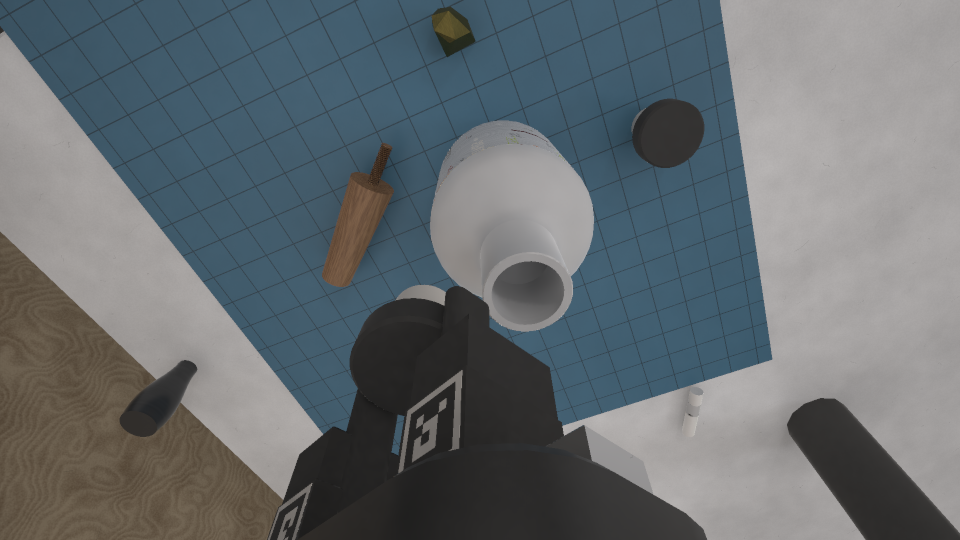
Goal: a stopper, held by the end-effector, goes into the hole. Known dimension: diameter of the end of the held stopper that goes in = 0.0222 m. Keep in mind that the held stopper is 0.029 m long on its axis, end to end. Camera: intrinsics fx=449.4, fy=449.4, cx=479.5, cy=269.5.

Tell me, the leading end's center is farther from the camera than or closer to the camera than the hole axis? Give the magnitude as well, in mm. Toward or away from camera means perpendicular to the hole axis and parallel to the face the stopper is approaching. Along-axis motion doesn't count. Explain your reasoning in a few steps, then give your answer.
Leading end at (425, 313), hole at (527, 294)
Gap along the axis ≈ 4.2 mm
Pushed straight in, it lands at (426, 305)
Its miss has a component of 8.1 px farther from the camera
Scale that way ≈ 2.76 px/mm
Offset = 8.1 / 2.76 = 2.9 mm
Answer: 2.9 mm farther
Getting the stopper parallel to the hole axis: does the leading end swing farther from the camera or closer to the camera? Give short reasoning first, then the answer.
If it were straight, the stopper would be seen about 32° from end-on
It's seen about 31° from end-on
Its tail end leans 32 - 31 = 1° closer to the camera, so its leading end points farther from the camera
Answer: Closer
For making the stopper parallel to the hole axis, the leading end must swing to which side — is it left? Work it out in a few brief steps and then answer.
Leading end at (425, 313)
20 mm back along its center line: (416, 351)
If it were straight, that would be at (418, 352)
The difference has a component of 2.5 px left
At about 3.76 px/mm, that's 2.5 / 3.76 = 0.7 mm
Its tail end leans asin(0.7 / 20) = 2° that way, so its leading end points right
Answer: Yes
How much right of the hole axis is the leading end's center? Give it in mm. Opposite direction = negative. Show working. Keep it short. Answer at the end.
Leading end at (425, 313), hole at (527, 294)
Gap along the axis ≈ 4.2 mm
Pushed straight in, it lands at (426, 305)
Its miss has a component of 102.0 px left
Scale that way ≈ 3.19 px/mm
Offset = 102.0 / 3.19 = 32.0 mm
Answer: -32.0
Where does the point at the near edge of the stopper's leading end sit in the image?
(422, 284)
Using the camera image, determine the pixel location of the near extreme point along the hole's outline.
(528, 261)
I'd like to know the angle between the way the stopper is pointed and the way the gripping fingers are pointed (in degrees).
12
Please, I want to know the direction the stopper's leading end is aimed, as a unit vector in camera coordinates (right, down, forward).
[0.01, -0.42, 0.91]
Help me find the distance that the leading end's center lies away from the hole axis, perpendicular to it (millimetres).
32.1
